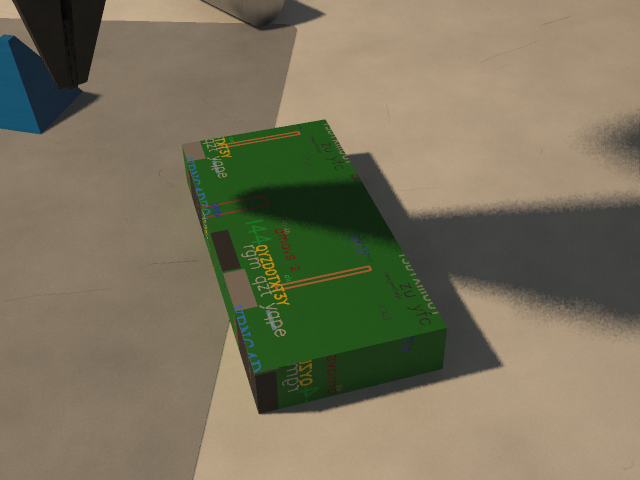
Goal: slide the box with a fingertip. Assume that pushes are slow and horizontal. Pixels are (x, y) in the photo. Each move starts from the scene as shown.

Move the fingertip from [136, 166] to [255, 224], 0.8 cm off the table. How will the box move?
It slides, and turns clockwise by about 20° (seen from above).

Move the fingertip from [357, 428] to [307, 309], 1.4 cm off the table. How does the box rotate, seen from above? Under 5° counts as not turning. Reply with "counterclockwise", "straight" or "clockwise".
straight

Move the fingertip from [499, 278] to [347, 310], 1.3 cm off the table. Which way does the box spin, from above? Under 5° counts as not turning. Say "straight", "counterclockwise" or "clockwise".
clockwise

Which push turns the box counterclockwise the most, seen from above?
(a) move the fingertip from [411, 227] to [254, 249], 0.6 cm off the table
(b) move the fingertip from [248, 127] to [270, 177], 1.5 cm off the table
(a)

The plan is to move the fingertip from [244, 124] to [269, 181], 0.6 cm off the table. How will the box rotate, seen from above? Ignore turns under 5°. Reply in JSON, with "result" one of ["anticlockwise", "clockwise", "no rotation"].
{"result": "no rotation"}

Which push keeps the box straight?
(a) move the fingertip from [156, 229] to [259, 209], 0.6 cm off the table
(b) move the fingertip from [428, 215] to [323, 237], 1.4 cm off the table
(b)
